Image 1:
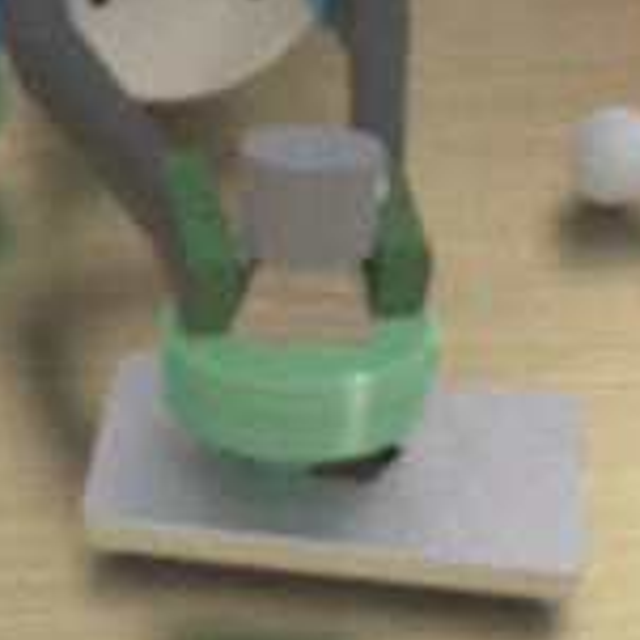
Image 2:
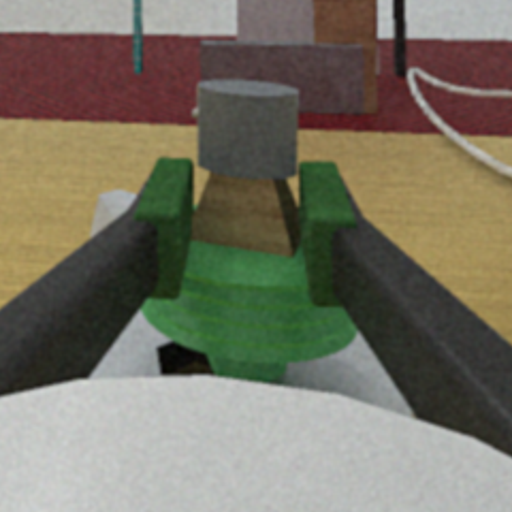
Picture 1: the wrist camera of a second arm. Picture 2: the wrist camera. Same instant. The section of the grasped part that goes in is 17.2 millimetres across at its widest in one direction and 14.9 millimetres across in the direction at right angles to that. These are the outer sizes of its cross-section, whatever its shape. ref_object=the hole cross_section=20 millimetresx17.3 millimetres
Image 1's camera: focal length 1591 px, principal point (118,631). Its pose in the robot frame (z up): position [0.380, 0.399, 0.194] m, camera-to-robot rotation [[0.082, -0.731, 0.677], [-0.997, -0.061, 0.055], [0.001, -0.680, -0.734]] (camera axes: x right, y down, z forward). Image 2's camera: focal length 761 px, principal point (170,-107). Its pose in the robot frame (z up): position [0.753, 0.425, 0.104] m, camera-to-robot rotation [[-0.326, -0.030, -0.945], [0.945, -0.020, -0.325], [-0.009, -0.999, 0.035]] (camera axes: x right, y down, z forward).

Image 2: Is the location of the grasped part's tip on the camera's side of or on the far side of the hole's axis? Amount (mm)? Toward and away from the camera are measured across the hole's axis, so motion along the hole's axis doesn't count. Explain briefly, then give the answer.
Image 2: tip at (245,364), hole at (201,358)
Image 1: tip at (289,441), hole at (343,445)
Let g be the gap along the axis, d the offset away from image 2's camera, and s the offset to the right in image 2
s ≈ 9.1 mm
In image 2 it looks -1.0 mm out along the axis: 0.87 g + 0.49 d - 0.01 s = -1.0
In image 1 it looks -0.4 mm out along the axis: 0.77 g - 0.6 d - 0.23 s = -0.4
Solving: g = 0.3 mm, d = -2.4 mm
=> Camera's side, 2.4 mm

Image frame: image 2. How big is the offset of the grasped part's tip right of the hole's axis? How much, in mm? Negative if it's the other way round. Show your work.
Tip at (245,364), hole at (201,358)
Gap along the axis ≈ 0.3 mm
Pushed straight in, it lands at (245,366)
Its miss has a component of 43.6 px right
Scale that way ≈ 4.79 px/mm
Offset = 43.6 / 4.79 = 9.1 mm
=> +9.1

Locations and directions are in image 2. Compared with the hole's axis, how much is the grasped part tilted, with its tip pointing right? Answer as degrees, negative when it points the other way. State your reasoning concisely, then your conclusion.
Tip at (245,364)
50 mm back along its center line: (246,121)
If it were straight, that would be at (242,121)
The difference has a component of 4.3 px right
At about 4.8 px/mm, that's 4.3 / 4.8 = 0.9 mm
Its upper end leans asin(0.9 / 50) = 1° that way, so its tip points left
=> -1

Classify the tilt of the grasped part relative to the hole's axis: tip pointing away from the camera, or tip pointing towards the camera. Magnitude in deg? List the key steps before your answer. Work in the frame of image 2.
If it were straight, the grasped part would be seen about 60° from end-on
It's seen about 60° from end-on
Its upper end leans 60 - 60 = 0°
=> 0°

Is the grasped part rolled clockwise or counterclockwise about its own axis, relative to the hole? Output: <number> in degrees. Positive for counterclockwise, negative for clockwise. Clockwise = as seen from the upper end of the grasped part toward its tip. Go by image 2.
+2

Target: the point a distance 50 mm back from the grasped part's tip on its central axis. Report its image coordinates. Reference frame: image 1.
(309,189)

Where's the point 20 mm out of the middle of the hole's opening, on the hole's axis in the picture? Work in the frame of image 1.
(356,353)

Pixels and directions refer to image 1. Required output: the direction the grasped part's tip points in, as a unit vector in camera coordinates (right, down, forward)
[0.02, 0.68, 0.73]

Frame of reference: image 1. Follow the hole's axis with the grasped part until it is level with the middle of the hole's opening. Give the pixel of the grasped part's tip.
(289,443)
